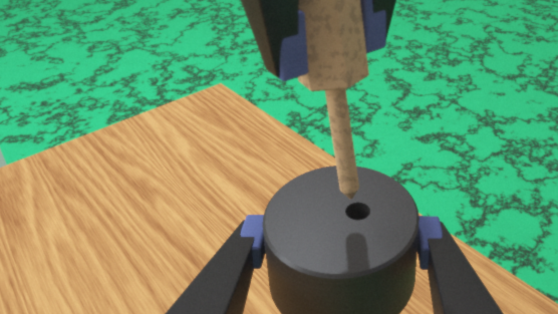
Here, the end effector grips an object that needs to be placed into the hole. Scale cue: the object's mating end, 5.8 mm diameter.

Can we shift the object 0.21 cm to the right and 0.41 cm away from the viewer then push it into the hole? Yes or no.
No. Tilt the object's tail end 7° to the right and 8° toward the viewer, pivoting on its tip. Then make that move, and push it straight in.
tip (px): (351, 198)
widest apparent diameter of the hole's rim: 25 px
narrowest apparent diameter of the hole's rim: 18 px
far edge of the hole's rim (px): (357, 202)
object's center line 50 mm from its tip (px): (327, 39)
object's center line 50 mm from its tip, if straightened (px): (349, 46)
